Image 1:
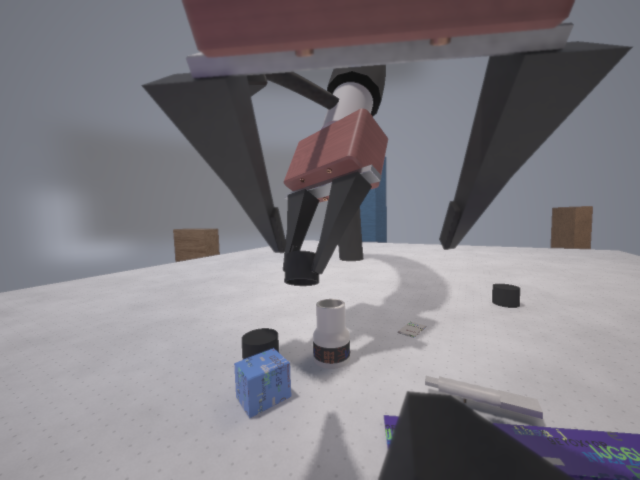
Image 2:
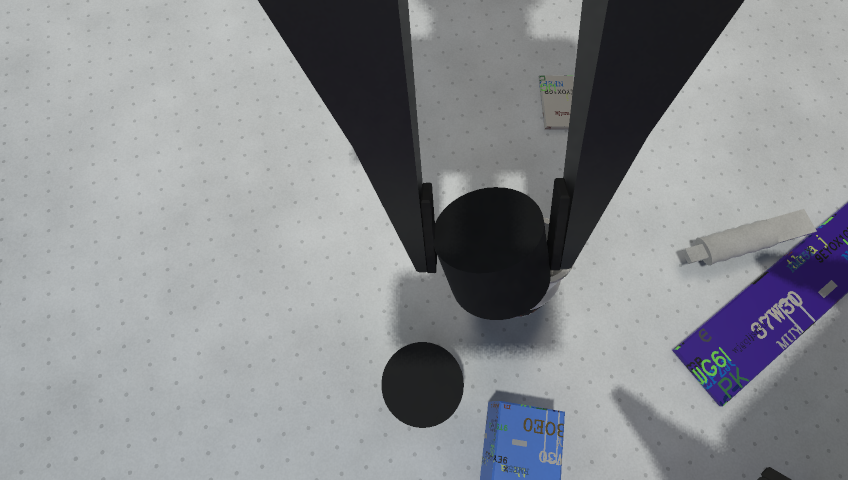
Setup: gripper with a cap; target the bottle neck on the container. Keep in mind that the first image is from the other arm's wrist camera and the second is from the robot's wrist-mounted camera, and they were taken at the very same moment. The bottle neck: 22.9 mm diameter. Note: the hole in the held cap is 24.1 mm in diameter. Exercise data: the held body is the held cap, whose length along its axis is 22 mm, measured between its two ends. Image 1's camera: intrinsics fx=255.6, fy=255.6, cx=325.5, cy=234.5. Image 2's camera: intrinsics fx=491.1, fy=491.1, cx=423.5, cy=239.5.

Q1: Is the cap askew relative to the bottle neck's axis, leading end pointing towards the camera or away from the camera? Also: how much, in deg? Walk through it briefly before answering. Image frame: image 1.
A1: If it were straight, the cap would be seen about 75° from end-on
It's seen about 103° from end-on
Its rear end leans 103 - 75 = 28° away from the camera, so its leading end points towards the camera
=> Towards, 28°

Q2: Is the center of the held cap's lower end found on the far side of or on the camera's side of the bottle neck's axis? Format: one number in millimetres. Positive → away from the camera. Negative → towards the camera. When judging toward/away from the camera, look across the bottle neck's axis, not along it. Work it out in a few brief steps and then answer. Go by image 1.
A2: Image 1: leading end at [301, 282], bottle neck at [330, 303]
Image 2: leading end at [499, 277], bottle neck at [541, 249]
Let g be the gap along the axis, d the offset away from image 1's camera, and s the offset to the right in image 1
s ≈ -21.8 mm
In image 1 it looks 16.1 mm out along the axis: 0.94 g + 0.33 d + 0.02 s = 16.1
In image 2 it looks -3.4 mm across the axis (right is positive): -1.0 d + 0.03 s = -3.4
Solving: g = 16.6 mm, d = 2.7 mm
=> 2.7

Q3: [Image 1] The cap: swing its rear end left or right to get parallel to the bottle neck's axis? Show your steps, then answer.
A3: Leading end at [301, 282]
20 mm back along its center line: [302, 258]
If it were straight, that would be at [301, 257]
The difference has a component of 1.1 px right
At about 1.26 px/mm, that's 1.1 / 1.26 = 0.9 mm
Its rear end leans asin(0.9 / 20) = 3° that way, so its leading end points left
=> Left

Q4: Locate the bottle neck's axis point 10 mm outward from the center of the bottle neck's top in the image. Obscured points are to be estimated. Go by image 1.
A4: [330, 290]

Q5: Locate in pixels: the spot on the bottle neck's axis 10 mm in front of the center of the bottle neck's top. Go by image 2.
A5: [550, 239]

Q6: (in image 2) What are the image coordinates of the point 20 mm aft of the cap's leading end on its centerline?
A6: [487, 231]

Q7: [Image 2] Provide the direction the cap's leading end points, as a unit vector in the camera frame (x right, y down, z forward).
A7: [0.26, 0.63, 0.73]

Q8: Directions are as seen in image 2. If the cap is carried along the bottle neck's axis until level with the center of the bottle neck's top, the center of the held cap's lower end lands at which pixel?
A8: [489, 290]

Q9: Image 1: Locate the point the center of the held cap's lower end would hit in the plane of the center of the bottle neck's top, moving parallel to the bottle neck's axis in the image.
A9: [302, 303]
